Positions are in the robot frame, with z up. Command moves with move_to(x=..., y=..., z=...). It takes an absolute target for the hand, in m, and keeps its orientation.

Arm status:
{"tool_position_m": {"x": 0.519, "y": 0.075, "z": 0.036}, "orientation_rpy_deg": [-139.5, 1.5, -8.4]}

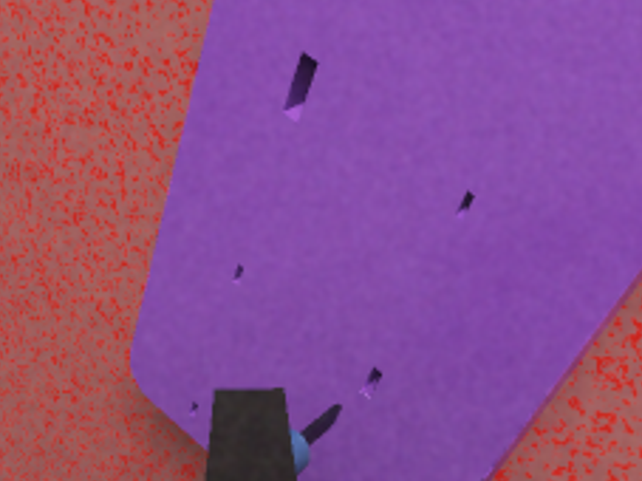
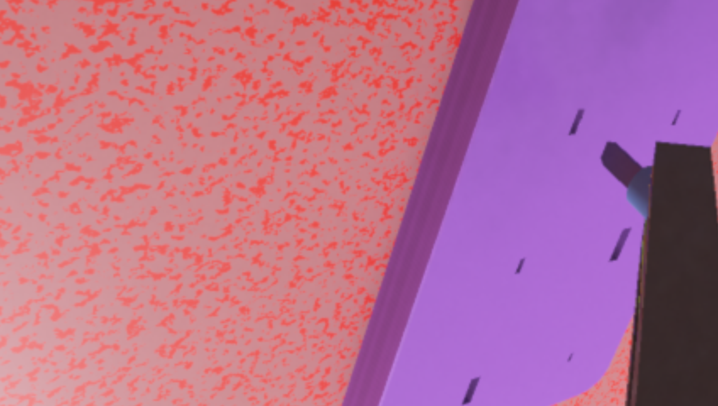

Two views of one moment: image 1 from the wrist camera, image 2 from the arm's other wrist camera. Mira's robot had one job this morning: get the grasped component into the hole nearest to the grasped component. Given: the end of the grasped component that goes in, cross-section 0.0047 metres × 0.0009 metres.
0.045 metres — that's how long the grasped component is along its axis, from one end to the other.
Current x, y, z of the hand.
{"x": 0.519, "y": 0.075, "z": 0.036}
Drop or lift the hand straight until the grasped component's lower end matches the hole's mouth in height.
move_to(x=0.519, y=0.075, z=0.027)
